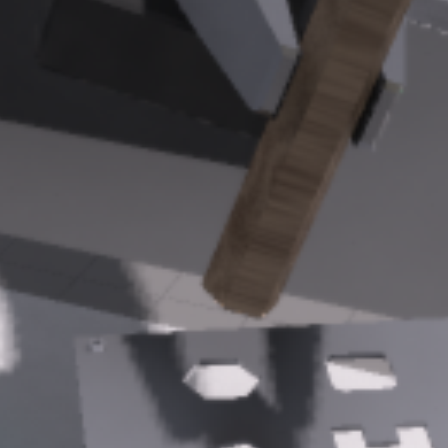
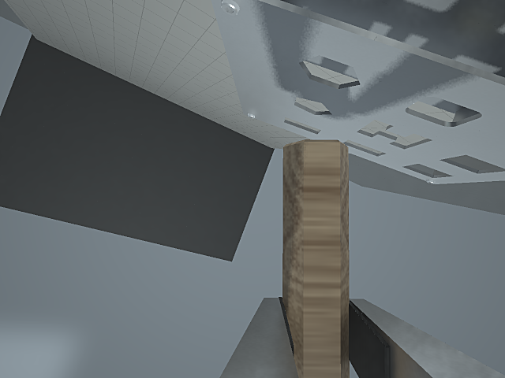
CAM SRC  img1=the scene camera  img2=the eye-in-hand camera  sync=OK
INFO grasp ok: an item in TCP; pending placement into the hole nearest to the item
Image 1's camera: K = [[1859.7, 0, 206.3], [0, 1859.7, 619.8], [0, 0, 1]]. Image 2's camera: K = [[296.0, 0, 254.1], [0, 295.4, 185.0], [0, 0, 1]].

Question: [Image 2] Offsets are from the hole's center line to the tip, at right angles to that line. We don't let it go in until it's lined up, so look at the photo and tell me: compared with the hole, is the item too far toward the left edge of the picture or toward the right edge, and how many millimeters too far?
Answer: Toward the right edge, 4 mm
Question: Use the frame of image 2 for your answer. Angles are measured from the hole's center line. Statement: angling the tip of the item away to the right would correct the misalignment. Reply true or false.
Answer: true
